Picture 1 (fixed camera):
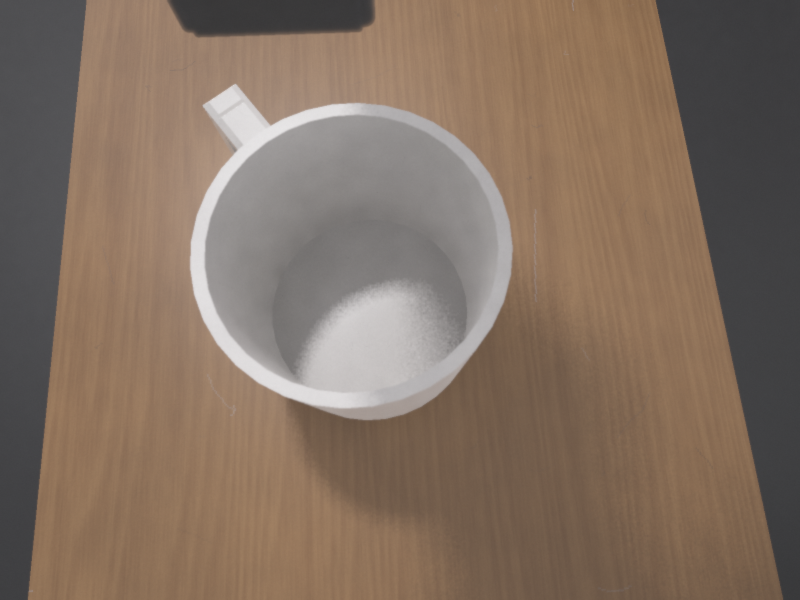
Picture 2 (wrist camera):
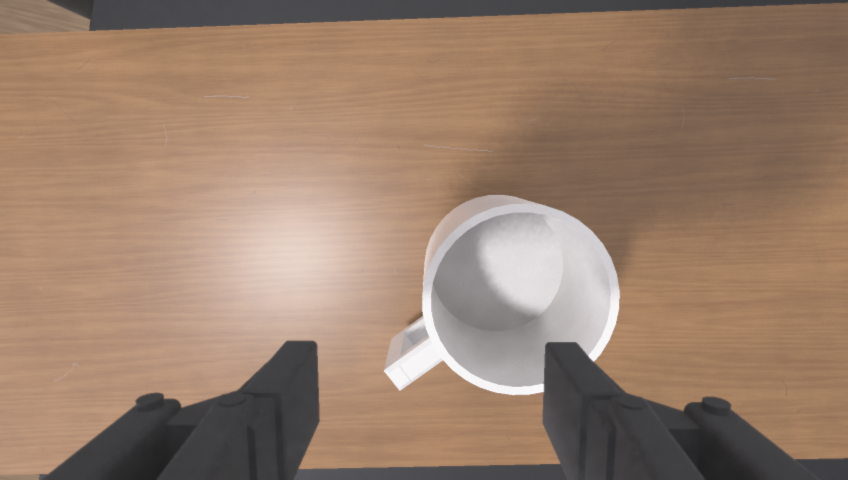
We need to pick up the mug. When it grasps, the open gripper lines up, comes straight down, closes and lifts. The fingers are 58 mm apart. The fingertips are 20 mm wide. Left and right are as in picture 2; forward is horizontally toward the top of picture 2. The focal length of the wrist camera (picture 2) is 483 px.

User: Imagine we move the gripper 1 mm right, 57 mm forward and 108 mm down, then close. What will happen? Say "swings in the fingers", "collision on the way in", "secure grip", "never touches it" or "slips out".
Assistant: never touches it

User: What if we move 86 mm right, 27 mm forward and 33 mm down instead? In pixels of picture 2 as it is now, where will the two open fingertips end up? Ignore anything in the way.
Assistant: [610, 258] and [795, 259]

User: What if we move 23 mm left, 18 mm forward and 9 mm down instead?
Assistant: [239, 305] and [452, 305]
